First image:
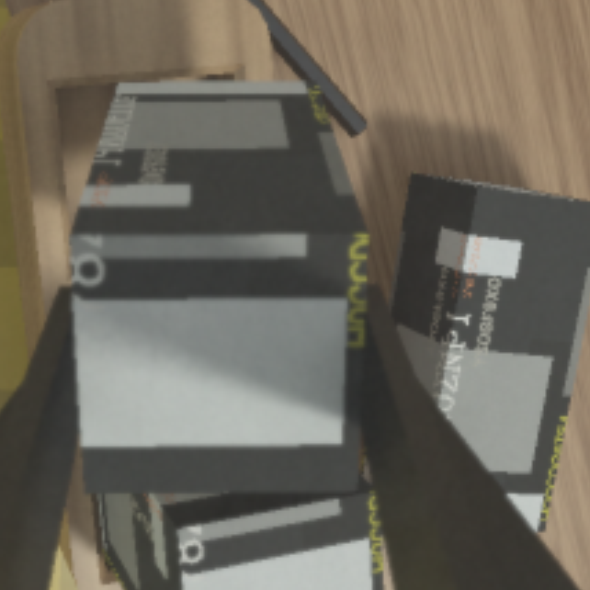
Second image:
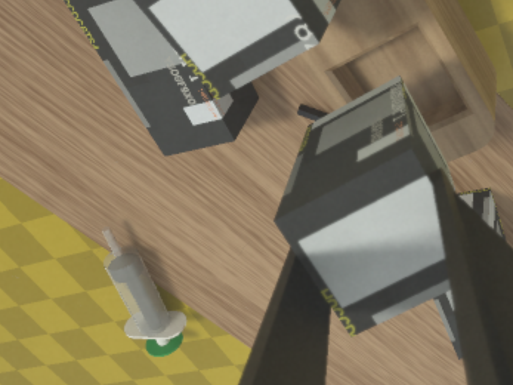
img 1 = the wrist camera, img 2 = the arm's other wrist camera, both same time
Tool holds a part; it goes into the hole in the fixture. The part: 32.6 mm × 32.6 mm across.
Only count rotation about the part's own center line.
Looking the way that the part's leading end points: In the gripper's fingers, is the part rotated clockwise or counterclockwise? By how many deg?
0°
